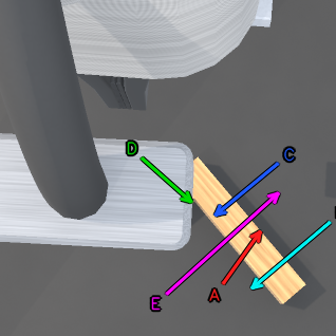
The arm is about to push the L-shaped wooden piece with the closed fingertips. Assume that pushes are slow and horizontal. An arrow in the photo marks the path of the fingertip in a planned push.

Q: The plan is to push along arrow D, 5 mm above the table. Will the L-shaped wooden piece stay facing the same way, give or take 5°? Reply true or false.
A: true
